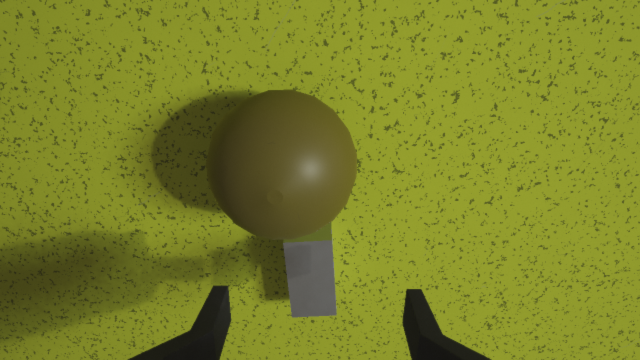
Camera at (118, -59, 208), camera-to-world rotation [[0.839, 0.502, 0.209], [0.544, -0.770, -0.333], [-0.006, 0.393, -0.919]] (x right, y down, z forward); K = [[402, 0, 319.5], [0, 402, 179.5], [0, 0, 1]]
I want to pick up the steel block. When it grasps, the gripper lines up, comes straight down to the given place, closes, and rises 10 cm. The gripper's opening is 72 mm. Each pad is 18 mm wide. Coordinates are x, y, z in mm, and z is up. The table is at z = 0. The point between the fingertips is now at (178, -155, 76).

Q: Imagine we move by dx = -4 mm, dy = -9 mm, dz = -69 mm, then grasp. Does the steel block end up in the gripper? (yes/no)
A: yes
